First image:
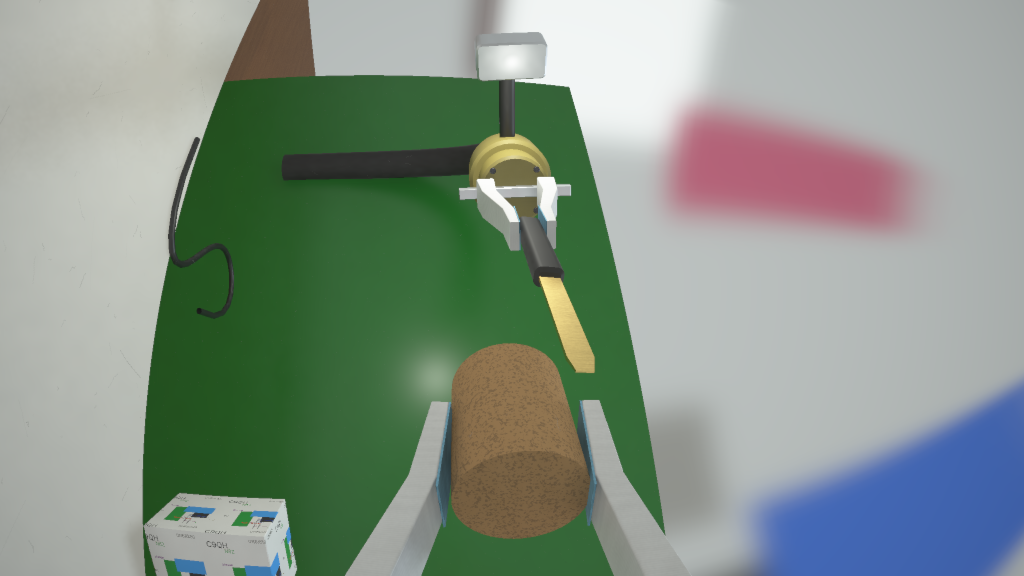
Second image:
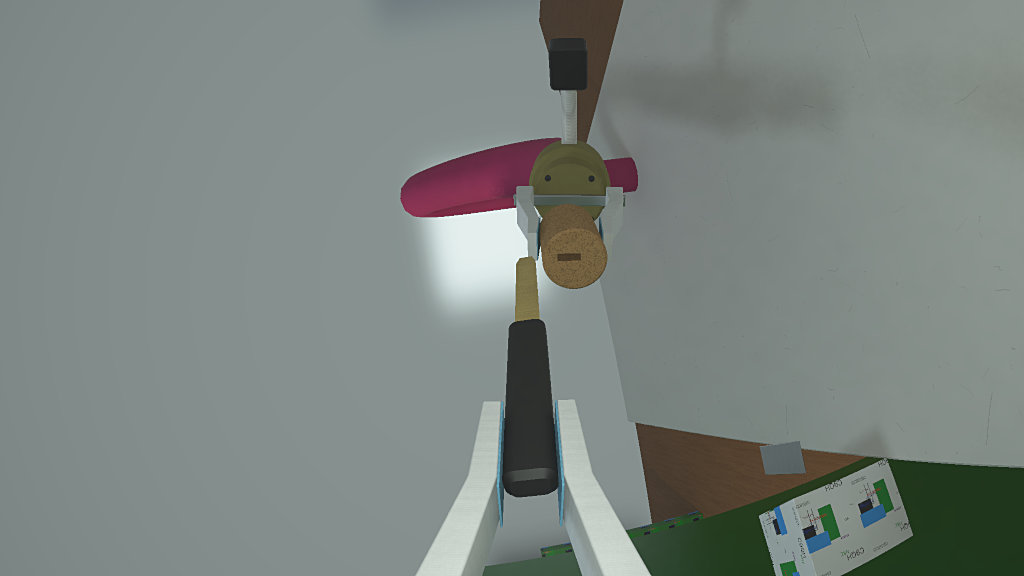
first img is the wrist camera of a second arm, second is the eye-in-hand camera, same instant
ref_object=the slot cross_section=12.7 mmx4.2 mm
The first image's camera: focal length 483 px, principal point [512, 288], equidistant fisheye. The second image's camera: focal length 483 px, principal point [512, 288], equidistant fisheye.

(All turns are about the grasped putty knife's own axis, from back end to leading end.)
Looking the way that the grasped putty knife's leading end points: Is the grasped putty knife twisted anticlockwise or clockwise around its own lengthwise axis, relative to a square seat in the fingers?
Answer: Anticlockwise

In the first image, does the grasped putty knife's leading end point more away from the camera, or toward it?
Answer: Toward

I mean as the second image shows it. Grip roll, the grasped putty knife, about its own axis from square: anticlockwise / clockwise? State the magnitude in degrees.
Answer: Anticlockwise, 8°

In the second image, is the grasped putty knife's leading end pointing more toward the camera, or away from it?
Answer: Away
